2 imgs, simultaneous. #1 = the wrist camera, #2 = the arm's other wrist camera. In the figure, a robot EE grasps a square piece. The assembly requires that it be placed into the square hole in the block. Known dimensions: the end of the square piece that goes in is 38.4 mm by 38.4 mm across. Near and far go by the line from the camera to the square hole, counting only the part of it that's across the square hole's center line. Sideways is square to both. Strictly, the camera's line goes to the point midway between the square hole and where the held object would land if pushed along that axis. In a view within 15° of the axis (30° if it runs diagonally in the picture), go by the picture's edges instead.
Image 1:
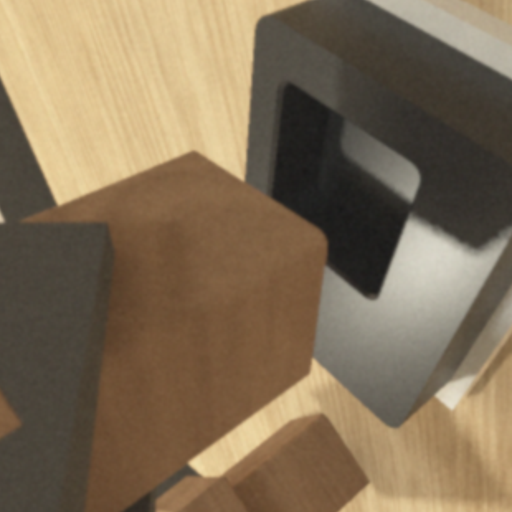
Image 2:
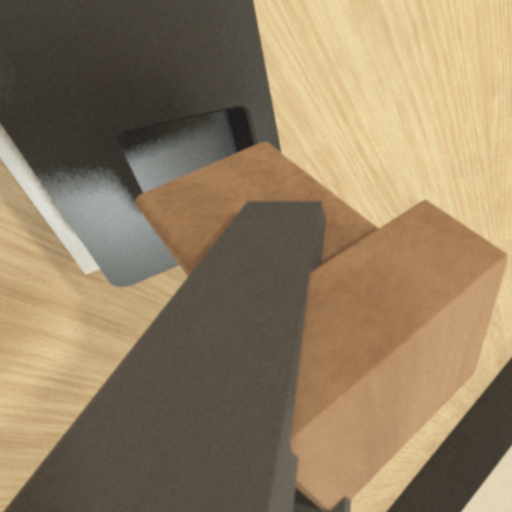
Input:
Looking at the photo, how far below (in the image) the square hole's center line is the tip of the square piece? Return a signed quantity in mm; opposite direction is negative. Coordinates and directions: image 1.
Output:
4.3
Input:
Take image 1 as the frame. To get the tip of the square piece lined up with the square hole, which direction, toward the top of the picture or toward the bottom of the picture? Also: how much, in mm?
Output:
up, 4.3 mm
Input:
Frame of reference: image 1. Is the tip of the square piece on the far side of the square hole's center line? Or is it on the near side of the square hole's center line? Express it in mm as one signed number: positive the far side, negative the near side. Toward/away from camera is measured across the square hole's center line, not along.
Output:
-2.7
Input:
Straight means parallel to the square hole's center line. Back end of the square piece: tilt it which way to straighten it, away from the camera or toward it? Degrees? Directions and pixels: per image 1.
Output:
Away from the camera, 2°
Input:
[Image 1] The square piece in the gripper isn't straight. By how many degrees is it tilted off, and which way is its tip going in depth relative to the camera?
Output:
2°, tip away from the camera
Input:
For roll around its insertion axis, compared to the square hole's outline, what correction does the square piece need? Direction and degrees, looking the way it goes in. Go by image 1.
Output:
Clockwise 7°
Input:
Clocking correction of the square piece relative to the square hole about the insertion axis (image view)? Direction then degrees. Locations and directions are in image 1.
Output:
CW 7 deg
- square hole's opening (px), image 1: (330, 197)
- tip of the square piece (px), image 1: (251, 267)
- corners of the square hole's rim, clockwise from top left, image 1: (281, 79), (420, 173), (373, 301), (266, 214)
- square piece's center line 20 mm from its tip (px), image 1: (173, 311)
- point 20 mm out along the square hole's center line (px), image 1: (266, 234)
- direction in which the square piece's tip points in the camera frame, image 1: [0.74, -0.47, 0.48]
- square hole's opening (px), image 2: (206, 175)
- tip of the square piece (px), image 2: (231, 218)
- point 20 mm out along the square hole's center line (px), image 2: (233, 200)
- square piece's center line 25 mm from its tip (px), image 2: (275, 263)
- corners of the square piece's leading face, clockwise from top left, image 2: (130, 198), (269, 139), (298, 232), (197, 290)
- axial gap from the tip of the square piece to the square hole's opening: 28.9 mm
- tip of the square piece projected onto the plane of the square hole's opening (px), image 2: (191, 179)
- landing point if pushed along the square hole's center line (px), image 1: (345, 209)
